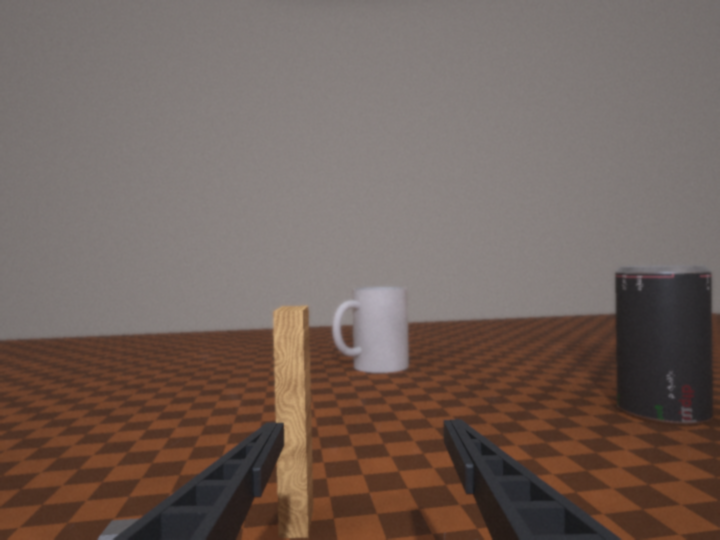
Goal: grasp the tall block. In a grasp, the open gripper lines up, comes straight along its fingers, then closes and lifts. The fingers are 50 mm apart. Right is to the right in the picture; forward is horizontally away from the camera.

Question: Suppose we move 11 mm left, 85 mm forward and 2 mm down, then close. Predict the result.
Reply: A finger hits the tall block on the way in.
